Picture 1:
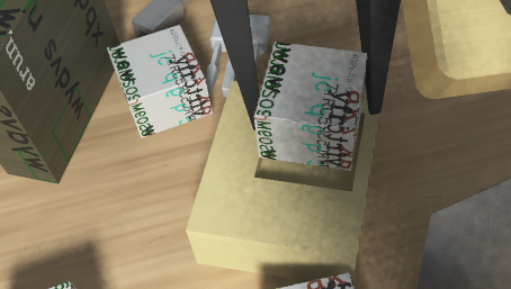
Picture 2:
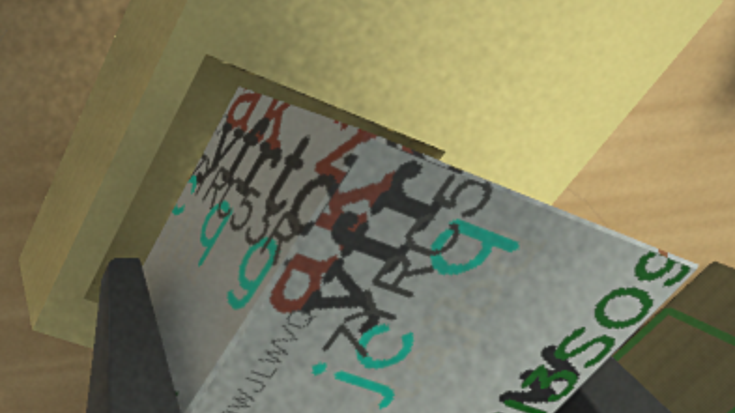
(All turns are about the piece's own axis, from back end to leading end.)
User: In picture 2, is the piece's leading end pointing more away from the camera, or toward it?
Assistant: away
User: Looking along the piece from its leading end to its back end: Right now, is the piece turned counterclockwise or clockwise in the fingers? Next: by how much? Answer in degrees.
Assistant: counterclockwise, 19 deg
